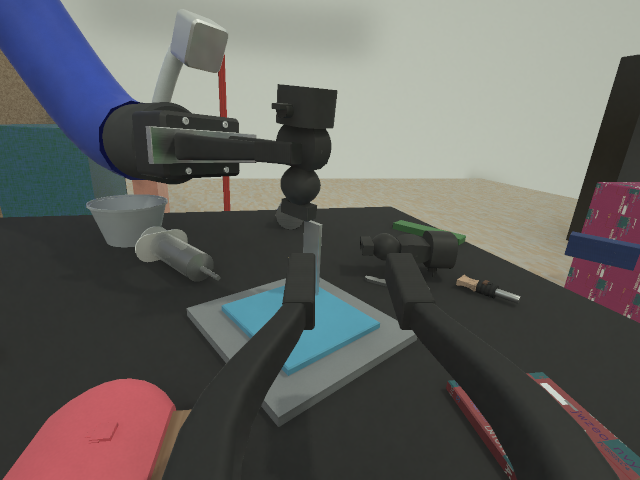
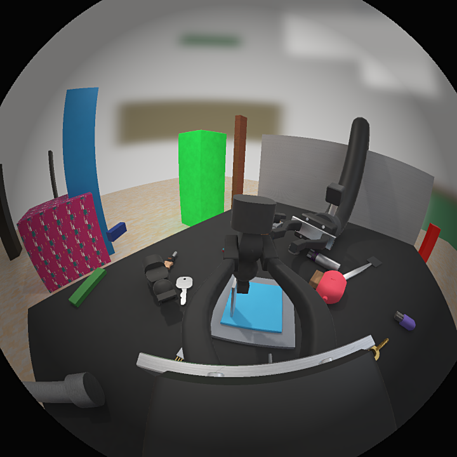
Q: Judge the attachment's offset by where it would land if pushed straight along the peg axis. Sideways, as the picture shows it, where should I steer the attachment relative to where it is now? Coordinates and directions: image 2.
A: Further left
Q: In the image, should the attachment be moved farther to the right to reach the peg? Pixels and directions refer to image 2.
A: No
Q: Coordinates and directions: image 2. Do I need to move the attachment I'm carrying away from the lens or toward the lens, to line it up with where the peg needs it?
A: I need to move it away from the lens.
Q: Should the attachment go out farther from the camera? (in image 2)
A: Yes
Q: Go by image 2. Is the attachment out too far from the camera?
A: No
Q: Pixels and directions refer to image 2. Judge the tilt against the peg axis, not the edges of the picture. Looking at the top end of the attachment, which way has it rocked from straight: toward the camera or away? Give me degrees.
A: Away from the camera, 6°
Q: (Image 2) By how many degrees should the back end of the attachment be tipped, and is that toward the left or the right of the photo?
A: 2°, toward the left.
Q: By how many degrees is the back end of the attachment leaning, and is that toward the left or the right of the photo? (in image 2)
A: 2°, toward the right.
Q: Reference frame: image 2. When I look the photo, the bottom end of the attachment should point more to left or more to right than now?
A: right
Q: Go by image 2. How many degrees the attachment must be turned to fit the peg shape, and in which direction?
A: 12° clockwise
